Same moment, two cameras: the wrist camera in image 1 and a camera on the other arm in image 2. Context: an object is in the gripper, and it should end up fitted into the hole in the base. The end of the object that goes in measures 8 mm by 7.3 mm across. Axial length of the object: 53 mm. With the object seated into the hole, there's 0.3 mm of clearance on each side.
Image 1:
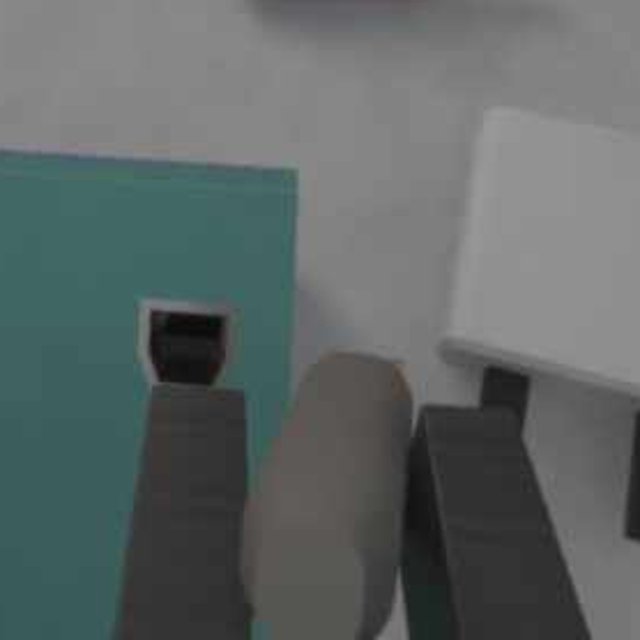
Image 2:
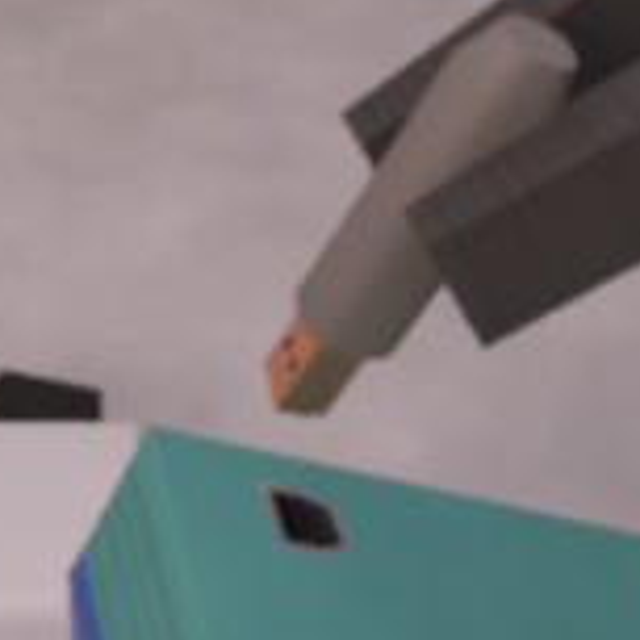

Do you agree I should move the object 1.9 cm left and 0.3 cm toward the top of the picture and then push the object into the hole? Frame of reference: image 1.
No. Swing the object's back end 7.0 deg right, pivoting on its tip. Then make that move, and push it straight in.
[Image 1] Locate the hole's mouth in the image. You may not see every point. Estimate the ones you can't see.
(187, 348)
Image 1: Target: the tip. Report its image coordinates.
(363, 389)
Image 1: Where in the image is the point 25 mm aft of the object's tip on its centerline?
(343, 461)
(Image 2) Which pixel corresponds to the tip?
(294, 393)
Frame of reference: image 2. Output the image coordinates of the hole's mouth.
(306, 521)
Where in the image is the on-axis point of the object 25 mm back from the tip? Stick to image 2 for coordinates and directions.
(399, 242)
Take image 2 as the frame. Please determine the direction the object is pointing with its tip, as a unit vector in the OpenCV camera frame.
[-0.44, 0.56, 0.70]
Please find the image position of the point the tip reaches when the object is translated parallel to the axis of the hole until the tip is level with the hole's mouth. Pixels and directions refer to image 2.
(281, 415)
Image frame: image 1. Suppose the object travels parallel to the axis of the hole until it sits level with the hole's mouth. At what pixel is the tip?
(361, 379)
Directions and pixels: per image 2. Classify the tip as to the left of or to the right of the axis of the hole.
left
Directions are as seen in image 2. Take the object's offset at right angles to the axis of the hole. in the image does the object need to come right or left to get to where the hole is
right
